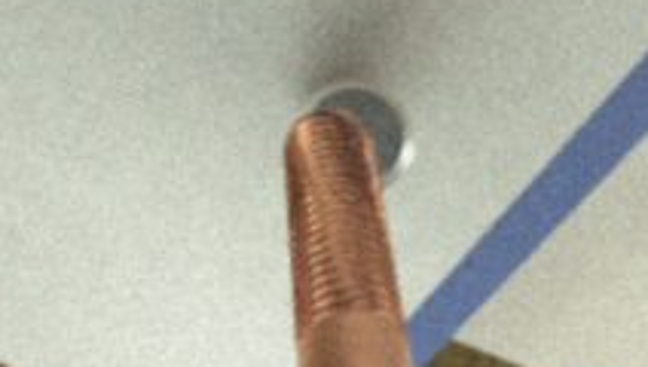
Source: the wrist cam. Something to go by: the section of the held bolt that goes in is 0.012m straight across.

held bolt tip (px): (328, 150)
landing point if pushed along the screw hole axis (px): (333, 122)
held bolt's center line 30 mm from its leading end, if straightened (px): (304, 293)
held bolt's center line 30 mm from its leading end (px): (346, 296)
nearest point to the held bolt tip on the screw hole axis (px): (351, 169)
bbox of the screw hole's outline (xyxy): [307, 91, 404, 185]

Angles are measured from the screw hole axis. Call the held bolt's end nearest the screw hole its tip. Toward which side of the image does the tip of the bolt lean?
Left

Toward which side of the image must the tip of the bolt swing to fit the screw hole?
Right
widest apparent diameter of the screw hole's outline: 100 px
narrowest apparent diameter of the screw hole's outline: 90 px
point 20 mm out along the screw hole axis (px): (344, 223)

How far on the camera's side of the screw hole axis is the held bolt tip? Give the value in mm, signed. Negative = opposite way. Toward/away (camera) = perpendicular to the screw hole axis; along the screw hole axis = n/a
1.8
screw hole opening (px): (355, 140)
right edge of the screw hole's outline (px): (403, 151)
